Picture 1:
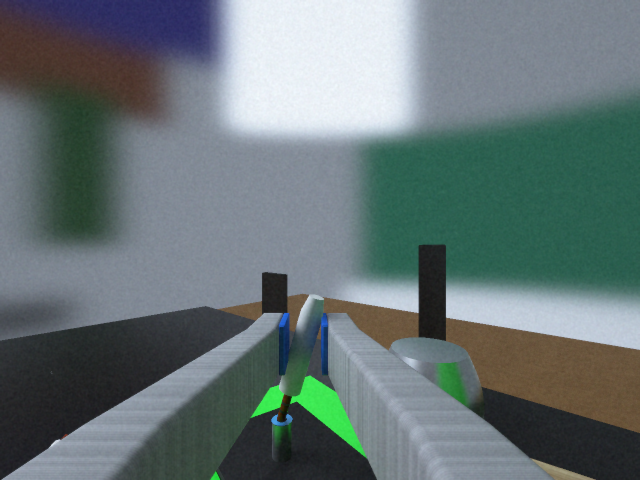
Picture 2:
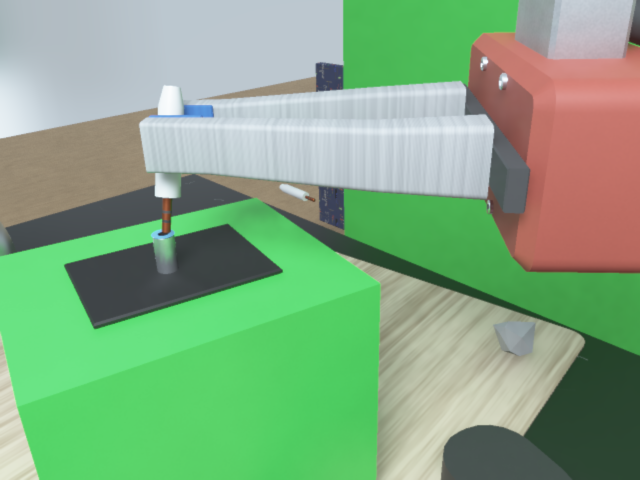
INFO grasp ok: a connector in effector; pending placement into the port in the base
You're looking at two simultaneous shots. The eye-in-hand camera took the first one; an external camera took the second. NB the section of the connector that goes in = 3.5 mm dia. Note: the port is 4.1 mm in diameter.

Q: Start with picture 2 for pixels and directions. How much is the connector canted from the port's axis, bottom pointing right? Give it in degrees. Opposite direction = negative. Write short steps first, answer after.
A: Bottom at (166, 233)
50 mm back along its center line: (171, 97)
If it were straight, that would be at (146, 100)
The difference has a component of 26.1 px right
At about 2.92 px/mm, that's 26.1 / 2.92 = 8.9 mm
Its top leans asin(8.9 / 50) = 10° that way, so its bottom points left
Answer: -10
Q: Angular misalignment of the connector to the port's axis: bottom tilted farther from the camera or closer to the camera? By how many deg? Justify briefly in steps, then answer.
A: If it were straight, the connector would be seen about 66° from end-on
It's seen about 80° from end-on
Its top leans 80 - 66 = 14° farther from the camera, so its bottom points closer to the camera
Answer: closer, 14°
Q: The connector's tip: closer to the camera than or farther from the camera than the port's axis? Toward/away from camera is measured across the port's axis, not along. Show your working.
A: Picture 2: bottom at (166, 233), port at (162, 233)
Picture 1: bottom at (280, 420), port at (281, 419)
Let g be the gap along the axis, d the offset away from picture 2's camera, and s the offset to the right in picture 2
s ≈ 1.2 mm
In picture 2 it looks 0.1 mm out along the axis: 0.92 g + 0.4 d = 0.1
In picture 1 it looks -0.5 mm across the axis (right is positive): 0.97 d + 0.24 s = -0.5
Solving: g = 0.5 mm, d = -0.8 mm
Answer: closer
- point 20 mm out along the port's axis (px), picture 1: (281, 371)
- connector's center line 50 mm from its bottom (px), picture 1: (314, 306)
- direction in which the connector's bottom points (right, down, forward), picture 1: [-0.28, 0.96, 0.09]
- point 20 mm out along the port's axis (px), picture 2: (155, 184)
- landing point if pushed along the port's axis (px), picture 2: (166, 234)
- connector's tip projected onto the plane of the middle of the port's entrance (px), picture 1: (280, 421)
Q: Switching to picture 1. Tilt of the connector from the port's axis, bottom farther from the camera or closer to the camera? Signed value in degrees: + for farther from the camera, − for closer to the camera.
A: 7
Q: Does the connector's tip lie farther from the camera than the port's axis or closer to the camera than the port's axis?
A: closer
